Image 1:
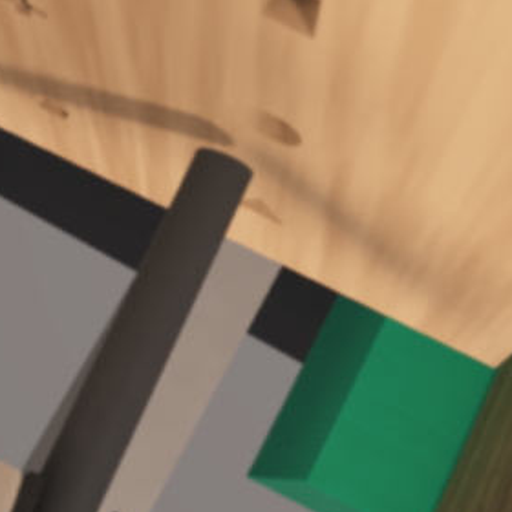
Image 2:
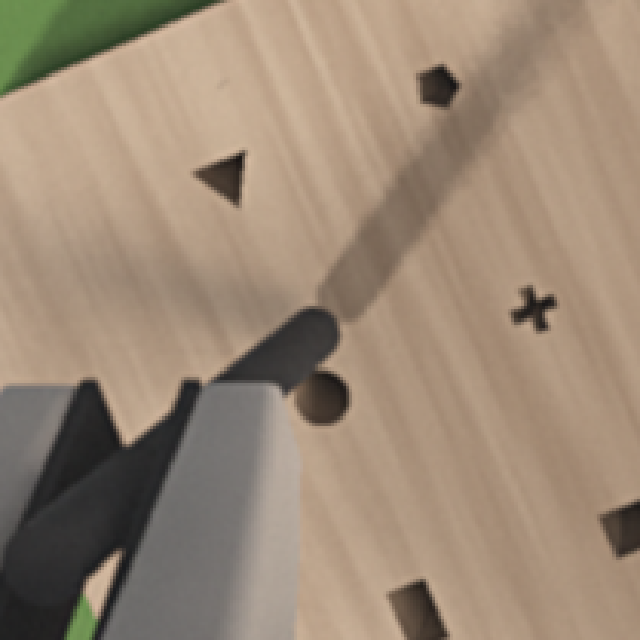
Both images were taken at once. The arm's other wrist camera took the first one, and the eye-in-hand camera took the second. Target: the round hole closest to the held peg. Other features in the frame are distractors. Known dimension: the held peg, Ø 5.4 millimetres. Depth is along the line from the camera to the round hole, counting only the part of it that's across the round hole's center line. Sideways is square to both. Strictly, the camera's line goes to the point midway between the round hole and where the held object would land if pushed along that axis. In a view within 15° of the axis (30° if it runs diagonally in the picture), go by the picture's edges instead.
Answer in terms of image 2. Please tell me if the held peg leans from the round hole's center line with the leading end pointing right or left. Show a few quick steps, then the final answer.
Leading end at (314, 333)
30 mm back along its center line: (177, 450)
If it were straight, that would be at (205, 444)
The difference has a component of 28.9 px left
At about 13.01 px/mm, that's 28.9 / 13.01 = 2.2 mm
Its tail end leans asin(2.2 / 30) = 4° that way, so its leading end points right
Answer: right

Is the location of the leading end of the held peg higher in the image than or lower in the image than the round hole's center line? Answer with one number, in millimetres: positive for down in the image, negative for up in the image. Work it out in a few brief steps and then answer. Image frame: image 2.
Leading end at (314, 333), round hole at (322, 397)
Gap along the axis ≈ 2.5 mm
Pushed straight in, it lands at (321, 326)
Its miss has a component of 71.2 px up in the image
Scale that way ≈ 9.96 px/mm
Offset = 71.2 / 9.96 = 7.1 mm
Answer: -7.1
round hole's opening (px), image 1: (270, 126)
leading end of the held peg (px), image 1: (225, 162)
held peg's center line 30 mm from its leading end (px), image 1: (67, 495)
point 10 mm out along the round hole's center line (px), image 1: (213, 229)
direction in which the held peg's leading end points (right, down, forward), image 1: [0.32, -0.86, 0.39]
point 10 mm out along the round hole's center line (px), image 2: (293, 433)
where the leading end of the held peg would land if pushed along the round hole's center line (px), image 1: (238, 138)
